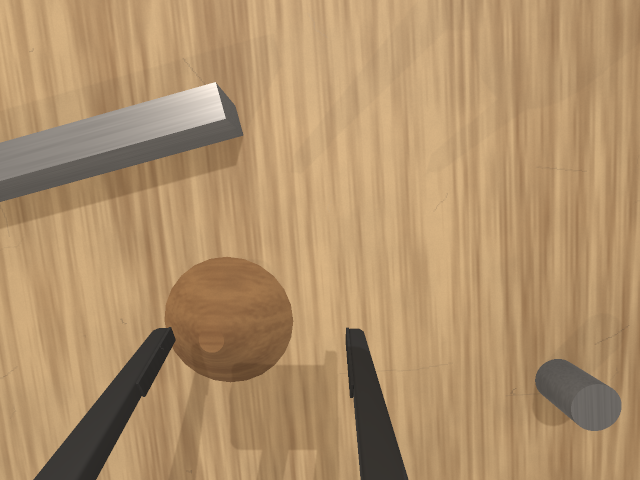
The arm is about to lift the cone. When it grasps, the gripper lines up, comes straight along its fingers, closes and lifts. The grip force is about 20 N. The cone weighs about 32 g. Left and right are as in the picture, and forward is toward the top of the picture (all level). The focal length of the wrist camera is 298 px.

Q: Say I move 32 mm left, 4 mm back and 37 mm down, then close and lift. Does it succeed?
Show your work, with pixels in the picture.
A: Open fingertips: (148, 310) and (277, 310)
Their height above the table: 26 mm
Way in: clear.
Between the pads: nothing. They close 2 mm to the side of it.
Answer: No.

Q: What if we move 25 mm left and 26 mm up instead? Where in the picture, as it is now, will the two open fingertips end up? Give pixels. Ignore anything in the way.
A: (49, 368) and (270, 369)
